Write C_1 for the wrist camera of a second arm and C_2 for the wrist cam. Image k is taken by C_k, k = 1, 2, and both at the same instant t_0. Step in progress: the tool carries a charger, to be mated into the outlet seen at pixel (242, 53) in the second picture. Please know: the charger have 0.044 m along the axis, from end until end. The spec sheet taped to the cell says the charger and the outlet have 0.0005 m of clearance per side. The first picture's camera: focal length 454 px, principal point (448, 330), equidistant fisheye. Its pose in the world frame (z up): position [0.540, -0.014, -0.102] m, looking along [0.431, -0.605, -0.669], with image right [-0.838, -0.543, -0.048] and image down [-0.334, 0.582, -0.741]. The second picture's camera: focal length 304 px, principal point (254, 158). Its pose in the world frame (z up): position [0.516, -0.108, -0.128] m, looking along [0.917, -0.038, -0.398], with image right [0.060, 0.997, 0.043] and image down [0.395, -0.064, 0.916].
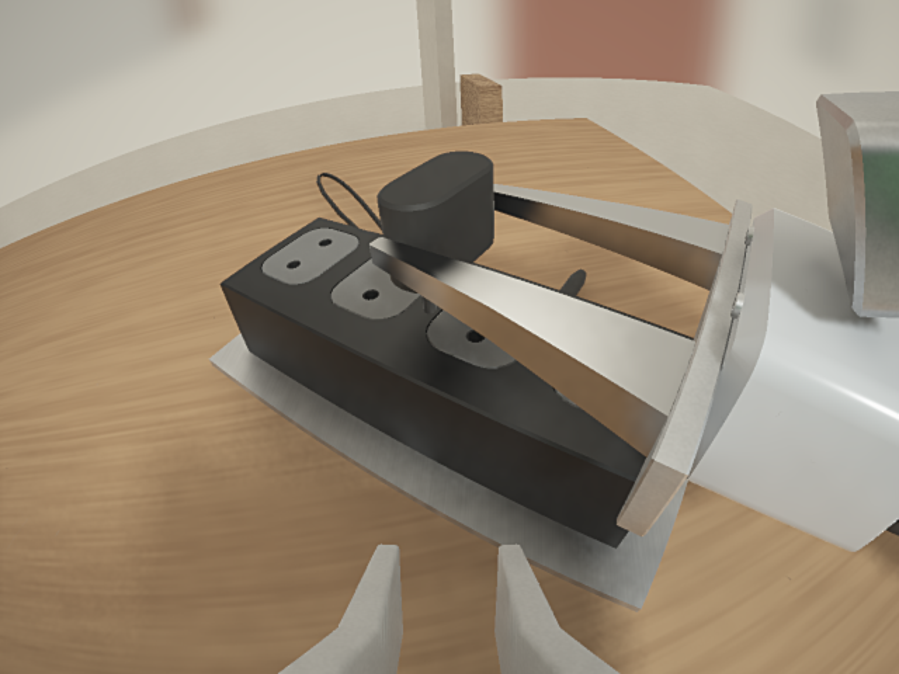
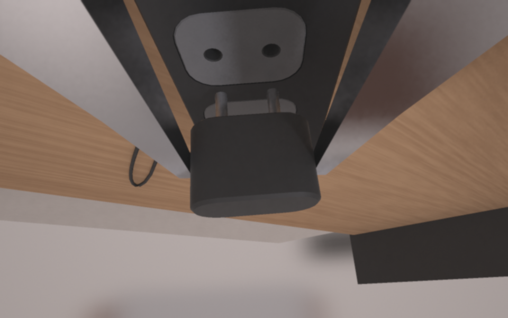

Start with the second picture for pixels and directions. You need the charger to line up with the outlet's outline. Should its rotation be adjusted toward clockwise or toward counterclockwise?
It should be adjusted toward counterclockwise.
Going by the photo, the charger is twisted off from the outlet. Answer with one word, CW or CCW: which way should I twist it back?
CCW
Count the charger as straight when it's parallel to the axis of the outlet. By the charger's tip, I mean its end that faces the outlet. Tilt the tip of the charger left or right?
Right
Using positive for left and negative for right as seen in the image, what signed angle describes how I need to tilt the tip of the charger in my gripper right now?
-2°
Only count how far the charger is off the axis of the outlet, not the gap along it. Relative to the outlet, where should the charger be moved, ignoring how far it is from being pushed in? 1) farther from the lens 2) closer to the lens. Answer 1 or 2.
2
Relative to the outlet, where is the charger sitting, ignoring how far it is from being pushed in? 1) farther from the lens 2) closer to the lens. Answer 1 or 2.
1
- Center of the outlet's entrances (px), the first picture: (490, 318)
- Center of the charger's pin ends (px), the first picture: (447, 294)
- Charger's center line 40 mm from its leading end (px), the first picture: (438, 186)
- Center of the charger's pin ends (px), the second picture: (246, 92)
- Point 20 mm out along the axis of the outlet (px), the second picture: (243, 105)
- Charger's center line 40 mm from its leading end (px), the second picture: (255, 196)
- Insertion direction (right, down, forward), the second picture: [-0.04, -0.92, 0.40]
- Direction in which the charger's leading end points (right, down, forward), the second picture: [-0.08, -0.91, 0.41]
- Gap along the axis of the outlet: 3.7 mm
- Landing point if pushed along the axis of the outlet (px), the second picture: (246, 84)
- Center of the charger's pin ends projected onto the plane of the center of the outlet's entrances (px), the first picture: (448, 303)
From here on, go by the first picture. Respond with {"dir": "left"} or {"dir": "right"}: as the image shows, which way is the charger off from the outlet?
{"dir": "left"}
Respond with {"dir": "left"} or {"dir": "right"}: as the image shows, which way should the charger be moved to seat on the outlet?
{"dir": "right"}
